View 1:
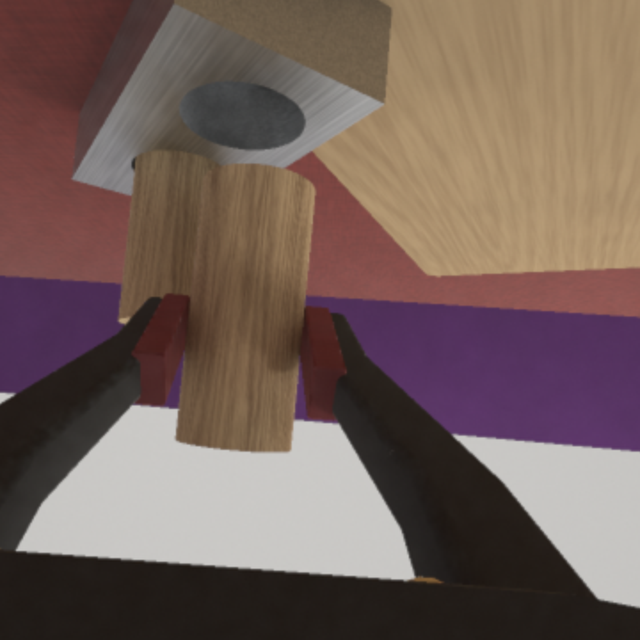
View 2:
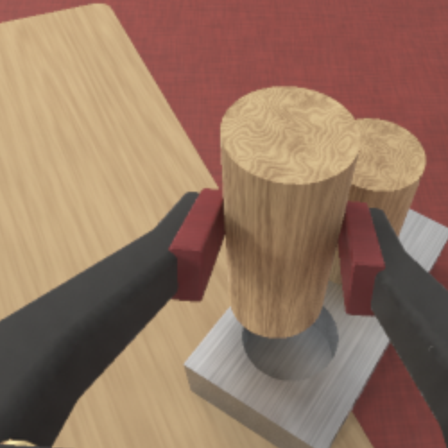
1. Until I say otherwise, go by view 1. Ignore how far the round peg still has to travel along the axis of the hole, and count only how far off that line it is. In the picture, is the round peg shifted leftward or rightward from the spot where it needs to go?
It's shifted rightward.
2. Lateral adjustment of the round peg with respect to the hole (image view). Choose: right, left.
Left
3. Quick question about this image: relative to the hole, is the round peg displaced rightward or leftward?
It's displaced rightward.
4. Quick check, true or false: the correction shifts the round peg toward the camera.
True
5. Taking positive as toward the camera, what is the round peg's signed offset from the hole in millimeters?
-5.9 mm
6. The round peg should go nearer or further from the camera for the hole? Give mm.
Nearer, 5.9 mm.
